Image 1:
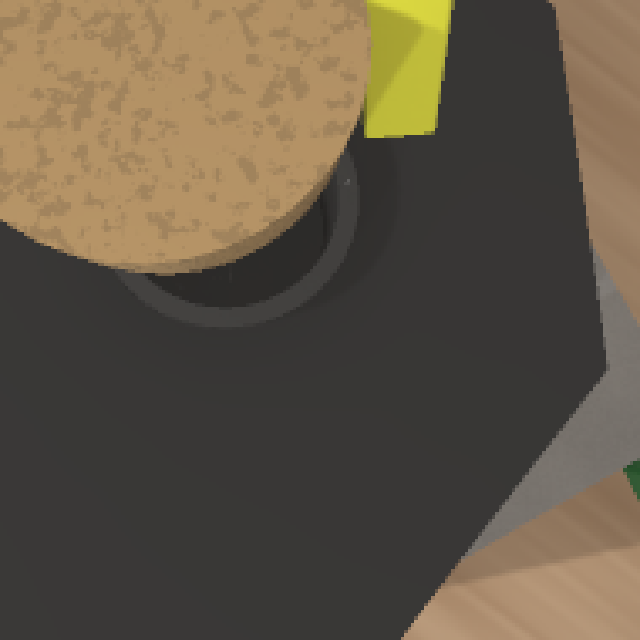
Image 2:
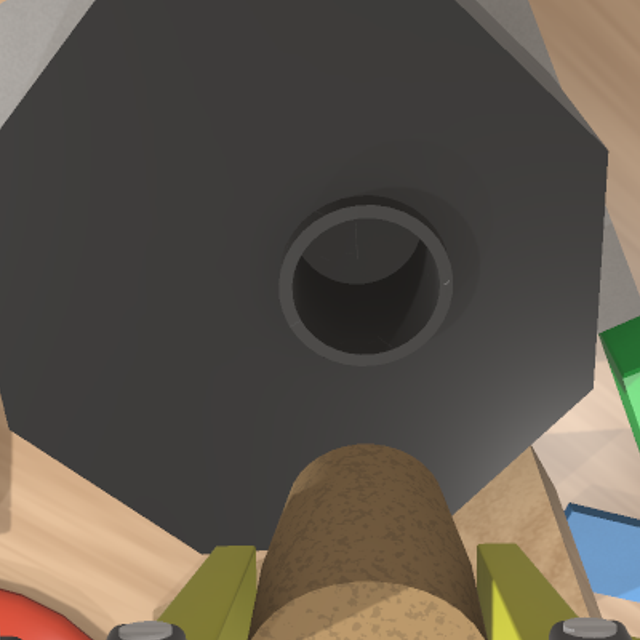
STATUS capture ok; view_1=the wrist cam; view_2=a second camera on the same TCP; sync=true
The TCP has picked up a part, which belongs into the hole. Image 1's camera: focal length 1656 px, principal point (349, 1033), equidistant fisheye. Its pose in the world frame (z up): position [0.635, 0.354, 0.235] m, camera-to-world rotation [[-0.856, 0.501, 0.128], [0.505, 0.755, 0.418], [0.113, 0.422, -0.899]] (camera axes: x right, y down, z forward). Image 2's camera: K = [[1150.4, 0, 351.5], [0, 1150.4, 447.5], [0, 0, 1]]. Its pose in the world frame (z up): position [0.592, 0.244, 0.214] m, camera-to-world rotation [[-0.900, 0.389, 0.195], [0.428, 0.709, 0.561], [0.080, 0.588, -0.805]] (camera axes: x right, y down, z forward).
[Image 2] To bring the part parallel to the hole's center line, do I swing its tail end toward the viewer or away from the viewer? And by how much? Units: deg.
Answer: 0°
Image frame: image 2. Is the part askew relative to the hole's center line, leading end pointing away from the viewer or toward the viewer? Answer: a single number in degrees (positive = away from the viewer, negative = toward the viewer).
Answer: 0
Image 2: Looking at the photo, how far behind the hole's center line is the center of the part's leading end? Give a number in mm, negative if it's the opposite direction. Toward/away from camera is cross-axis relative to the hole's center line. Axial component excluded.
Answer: 3.1
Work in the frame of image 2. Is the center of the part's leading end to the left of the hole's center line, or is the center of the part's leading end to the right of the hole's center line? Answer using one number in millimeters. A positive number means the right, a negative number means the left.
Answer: -4.0
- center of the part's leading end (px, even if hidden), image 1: (184, 136)
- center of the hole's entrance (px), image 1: (226, 199)
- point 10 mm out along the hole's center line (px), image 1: (226, 188)
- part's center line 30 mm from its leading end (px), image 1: (151, 64)
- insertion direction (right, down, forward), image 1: [-0.07, -0.36, 0.93]
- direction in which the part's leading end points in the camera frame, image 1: [-0.02, -0.36, 0.93]
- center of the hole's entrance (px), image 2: (366, 288)
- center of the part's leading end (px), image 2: (365, 510)
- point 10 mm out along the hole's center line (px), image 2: (369, 311)
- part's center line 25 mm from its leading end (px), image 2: (367, 628)
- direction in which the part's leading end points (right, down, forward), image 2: [0.00, -0.53, 0.85]
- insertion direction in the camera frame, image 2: [-0.04, -0.53, 0.85]
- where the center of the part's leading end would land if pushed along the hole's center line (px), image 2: (346, 306)
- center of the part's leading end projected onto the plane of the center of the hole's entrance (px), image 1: (199, 229)
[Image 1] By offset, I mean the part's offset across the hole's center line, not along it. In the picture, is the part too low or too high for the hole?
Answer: It's too low in the picture.
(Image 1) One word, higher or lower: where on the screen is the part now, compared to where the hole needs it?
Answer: lower
